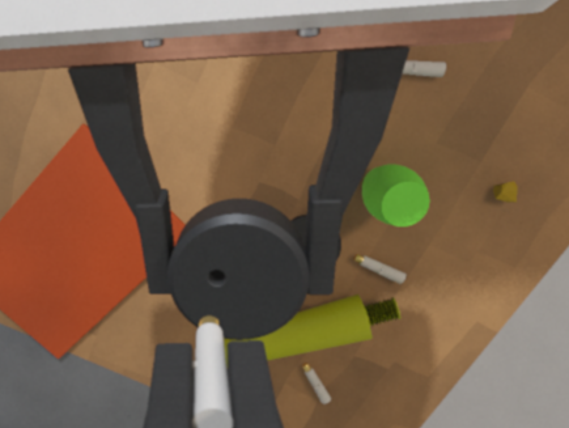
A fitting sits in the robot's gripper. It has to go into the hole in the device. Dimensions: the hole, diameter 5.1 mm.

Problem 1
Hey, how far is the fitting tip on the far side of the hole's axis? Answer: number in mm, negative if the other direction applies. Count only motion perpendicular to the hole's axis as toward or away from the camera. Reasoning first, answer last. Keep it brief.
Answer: Tip at (209, 323), hole at (216, 278)
Gap along the axis ≈ 19.3 mm
Pushed straight in, it lands at (215, 288)
Its miss has a component of 10.5 px to the far side
Scale that way ≈ 3.05 px/mm
Offset = 10.5 / 3.05 = 3.4 mm
Answer: +3.4
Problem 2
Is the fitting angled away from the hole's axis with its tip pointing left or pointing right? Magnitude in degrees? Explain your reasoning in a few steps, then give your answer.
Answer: Tip at (209, 323)
30 mm back along its center line: (211, 403)
If it were straight, that would be at (195, 402)
The difference has a component of 16.1 px right
At about 4.93 px/mm, that's 16.1 / 4.93 = 3.3 mm
Its tail end leans asin(3.3 / 30) = 6° that way, so its tip points left
Answer: Left, 6 deg
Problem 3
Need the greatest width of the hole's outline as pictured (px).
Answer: 18 px
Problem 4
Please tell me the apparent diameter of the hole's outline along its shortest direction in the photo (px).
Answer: 16 px
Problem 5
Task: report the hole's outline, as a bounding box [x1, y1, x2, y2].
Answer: [208, 270, 225, 285]
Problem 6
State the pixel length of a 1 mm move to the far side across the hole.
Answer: 3.1
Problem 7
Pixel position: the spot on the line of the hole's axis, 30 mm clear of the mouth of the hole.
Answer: (206, 335)
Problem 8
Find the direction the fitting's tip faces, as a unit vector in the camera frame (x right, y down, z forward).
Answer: [0.00, -0.47, 0.88]
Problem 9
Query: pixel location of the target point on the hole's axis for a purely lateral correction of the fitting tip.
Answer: (211, 312)
